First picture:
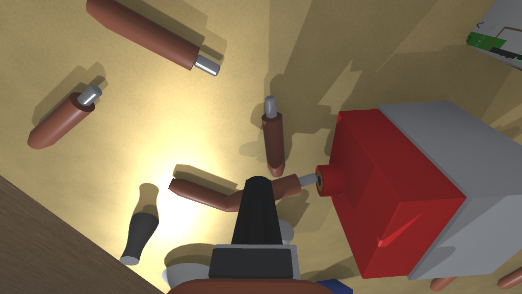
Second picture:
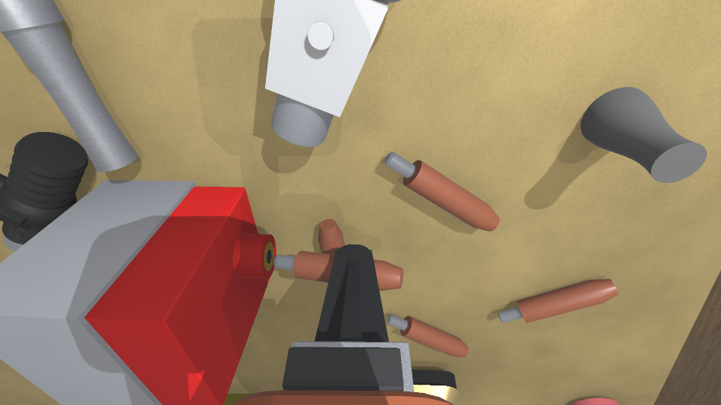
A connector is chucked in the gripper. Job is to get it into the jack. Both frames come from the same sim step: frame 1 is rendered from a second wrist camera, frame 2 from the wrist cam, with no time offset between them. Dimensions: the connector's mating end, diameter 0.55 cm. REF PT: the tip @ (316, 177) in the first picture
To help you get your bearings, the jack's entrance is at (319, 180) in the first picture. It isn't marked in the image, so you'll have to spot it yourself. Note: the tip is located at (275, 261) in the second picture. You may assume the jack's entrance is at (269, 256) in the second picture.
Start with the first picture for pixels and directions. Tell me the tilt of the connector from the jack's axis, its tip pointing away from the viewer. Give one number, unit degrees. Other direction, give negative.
+4

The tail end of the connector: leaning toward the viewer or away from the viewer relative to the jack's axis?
Toward

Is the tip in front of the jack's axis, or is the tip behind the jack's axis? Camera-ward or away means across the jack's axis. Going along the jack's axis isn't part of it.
In front

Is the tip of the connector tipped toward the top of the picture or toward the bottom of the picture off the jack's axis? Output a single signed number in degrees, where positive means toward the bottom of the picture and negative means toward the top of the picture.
-13

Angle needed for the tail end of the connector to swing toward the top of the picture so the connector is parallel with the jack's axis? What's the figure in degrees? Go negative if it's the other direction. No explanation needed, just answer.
+13
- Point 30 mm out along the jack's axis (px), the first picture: (266, 184)
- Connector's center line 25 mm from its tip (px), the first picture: (273, 190)
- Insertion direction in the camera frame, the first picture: [1.00, -0.06, 0.03]
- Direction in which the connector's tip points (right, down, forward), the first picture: [0.95, -0.27, 0.14]
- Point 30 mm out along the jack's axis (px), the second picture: (343, 258)
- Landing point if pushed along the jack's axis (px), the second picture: (270, 260)
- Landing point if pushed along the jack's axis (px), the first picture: (319, 177)

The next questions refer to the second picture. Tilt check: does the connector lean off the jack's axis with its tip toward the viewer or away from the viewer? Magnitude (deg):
13 degrees away

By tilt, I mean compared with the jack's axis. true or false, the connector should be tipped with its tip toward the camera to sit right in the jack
true
